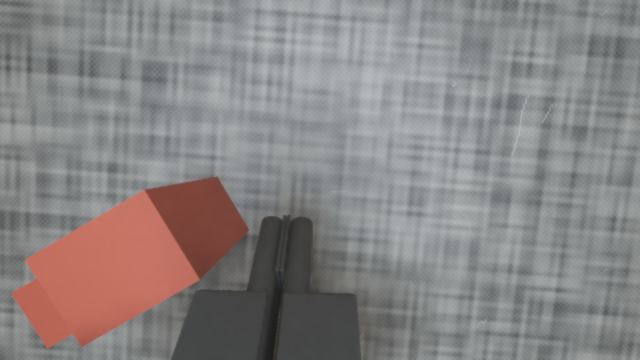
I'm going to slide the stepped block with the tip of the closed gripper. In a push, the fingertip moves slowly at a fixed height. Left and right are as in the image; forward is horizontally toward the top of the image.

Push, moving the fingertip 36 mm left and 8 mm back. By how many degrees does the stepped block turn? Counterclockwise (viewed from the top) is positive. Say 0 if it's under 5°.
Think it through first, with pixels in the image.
The push goes from [288, 238] to [178, 261].
In the image, it goes mostly left.
The center of mass is at [147, 252]. Projected to the push's height, it's at [96, 279].
The push's line passes through the center of mass.
Pushing left, through the center of mass, slides it with almost no turn.
Answer: 0
